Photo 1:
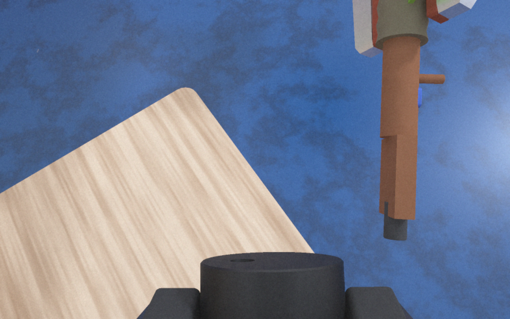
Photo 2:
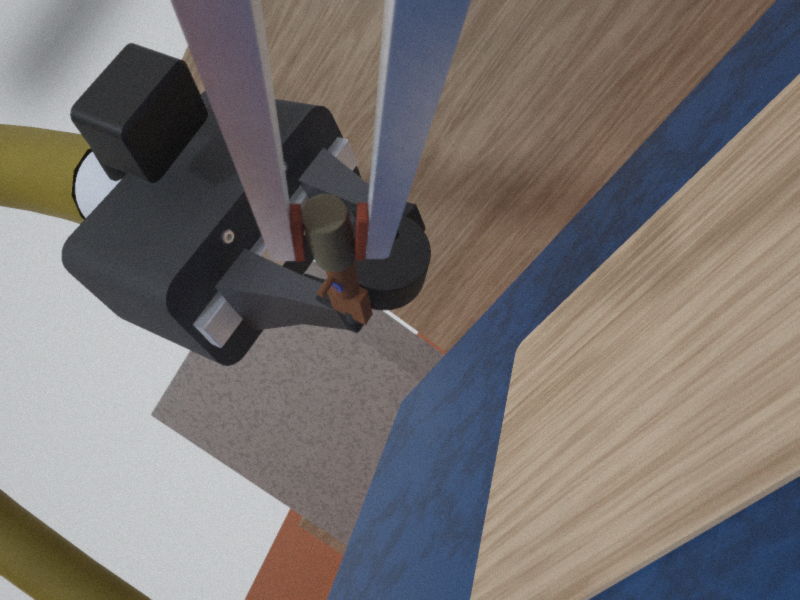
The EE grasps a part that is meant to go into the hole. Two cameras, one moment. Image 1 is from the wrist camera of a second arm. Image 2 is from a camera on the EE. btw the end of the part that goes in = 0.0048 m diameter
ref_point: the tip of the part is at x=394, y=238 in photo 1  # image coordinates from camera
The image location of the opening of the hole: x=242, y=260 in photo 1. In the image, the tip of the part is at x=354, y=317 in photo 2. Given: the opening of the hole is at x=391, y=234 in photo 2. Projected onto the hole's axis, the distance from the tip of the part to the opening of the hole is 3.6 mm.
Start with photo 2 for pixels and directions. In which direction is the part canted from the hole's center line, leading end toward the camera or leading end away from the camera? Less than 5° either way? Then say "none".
none
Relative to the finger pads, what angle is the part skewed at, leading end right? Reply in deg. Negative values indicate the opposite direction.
+7.5
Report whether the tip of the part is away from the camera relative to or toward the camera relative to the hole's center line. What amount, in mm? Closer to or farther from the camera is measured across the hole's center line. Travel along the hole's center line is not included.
toward, 32.3 mm
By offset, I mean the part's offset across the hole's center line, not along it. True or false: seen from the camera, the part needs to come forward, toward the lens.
False
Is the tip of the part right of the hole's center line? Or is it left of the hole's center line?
left
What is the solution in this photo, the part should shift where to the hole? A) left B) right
B
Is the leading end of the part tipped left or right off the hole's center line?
right
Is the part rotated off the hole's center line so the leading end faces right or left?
right
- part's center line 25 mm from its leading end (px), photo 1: x=398, y=124
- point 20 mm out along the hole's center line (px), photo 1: x=241, y=164
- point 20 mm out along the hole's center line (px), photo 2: x=395, y=201
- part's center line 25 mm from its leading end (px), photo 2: x=344, y=283
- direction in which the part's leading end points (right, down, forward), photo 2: [0.05, 0.39, 0.92]
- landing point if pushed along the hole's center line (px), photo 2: x=354, y=321
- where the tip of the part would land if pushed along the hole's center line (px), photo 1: x=396, y=255
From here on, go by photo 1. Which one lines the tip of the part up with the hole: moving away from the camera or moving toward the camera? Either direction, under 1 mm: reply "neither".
toward
